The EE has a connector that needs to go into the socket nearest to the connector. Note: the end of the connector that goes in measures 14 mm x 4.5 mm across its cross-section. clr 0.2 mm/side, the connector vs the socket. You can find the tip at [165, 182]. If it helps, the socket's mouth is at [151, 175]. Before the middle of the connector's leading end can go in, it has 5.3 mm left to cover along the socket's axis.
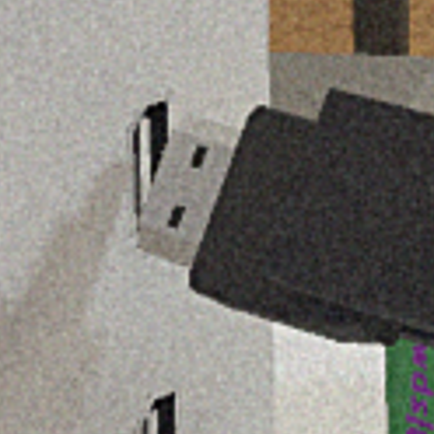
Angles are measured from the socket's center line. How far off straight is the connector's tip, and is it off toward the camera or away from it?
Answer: 4°, toward the camera
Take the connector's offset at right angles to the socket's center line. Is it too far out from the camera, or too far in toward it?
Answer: Too far in toward the camera, 3.9 mm.
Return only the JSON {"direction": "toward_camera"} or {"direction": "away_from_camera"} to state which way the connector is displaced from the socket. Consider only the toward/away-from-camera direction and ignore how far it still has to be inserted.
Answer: {"direction": "toward_camera"}
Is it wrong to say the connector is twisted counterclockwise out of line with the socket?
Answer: Yes
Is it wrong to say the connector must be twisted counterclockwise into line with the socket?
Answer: No
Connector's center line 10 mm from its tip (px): [246, 207]
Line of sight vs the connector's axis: 54°
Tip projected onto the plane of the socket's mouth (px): [125, 173]
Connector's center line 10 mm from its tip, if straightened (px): [243, 200]
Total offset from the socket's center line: 3.9 mm
